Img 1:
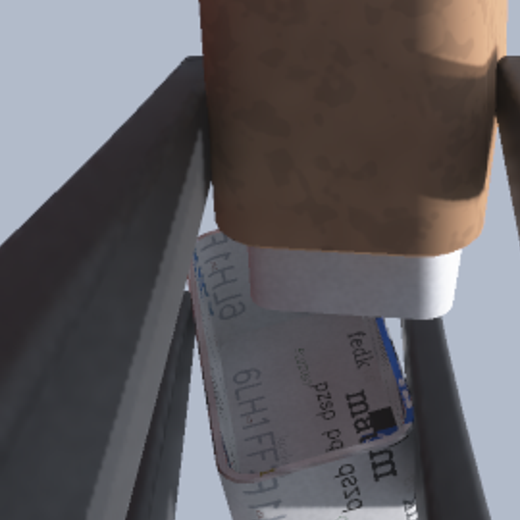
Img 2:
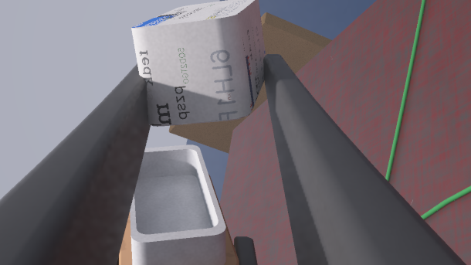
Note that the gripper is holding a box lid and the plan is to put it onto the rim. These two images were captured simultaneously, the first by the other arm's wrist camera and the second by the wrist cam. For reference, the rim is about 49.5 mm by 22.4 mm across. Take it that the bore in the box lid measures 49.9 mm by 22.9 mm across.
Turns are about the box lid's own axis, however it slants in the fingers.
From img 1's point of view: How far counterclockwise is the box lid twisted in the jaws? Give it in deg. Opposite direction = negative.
10
